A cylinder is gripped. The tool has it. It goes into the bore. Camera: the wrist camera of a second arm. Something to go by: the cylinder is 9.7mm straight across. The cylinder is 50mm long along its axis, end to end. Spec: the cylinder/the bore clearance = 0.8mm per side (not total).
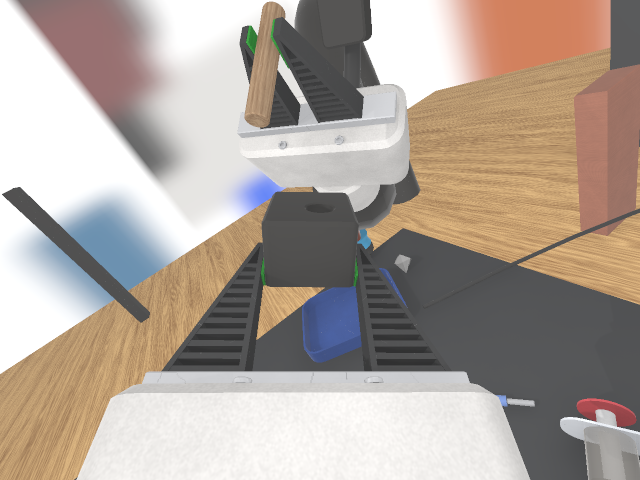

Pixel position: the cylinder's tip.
(256, 121)

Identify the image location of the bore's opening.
(319, 207)

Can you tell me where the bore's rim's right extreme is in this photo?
(333, 207)

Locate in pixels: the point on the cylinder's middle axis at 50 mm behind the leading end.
(274, 12)

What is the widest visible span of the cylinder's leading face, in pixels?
23 px

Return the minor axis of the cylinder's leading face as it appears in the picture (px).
12 px

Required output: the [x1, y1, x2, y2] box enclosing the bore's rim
[305, 202, 334, 212]

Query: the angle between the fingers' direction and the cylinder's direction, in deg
90°

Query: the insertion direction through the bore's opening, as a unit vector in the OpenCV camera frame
[-0.02, 0.90, 0.44]

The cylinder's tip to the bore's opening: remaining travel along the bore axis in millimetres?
30.4 mm

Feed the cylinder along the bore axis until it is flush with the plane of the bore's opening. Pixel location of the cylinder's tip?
(261, 197)

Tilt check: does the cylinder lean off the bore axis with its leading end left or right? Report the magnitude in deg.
left, 8°

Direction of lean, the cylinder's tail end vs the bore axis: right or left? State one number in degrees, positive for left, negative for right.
-8

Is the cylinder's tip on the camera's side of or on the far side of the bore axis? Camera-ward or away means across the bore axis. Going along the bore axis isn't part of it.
far side

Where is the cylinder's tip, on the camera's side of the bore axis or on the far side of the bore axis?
far side

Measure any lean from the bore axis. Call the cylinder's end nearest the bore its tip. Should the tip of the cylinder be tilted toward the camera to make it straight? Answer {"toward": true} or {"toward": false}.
{"toward": false}

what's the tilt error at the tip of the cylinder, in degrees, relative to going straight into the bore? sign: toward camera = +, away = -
+36°
